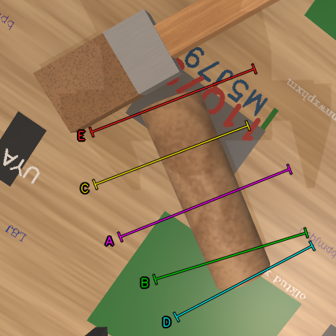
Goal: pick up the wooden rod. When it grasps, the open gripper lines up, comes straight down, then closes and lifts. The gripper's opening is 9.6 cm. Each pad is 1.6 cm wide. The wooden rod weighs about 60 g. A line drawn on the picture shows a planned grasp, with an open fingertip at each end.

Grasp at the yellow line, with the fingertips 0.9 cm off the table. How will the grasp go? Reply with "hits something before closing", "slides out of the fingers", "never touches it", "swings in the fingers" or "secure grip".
secure grip
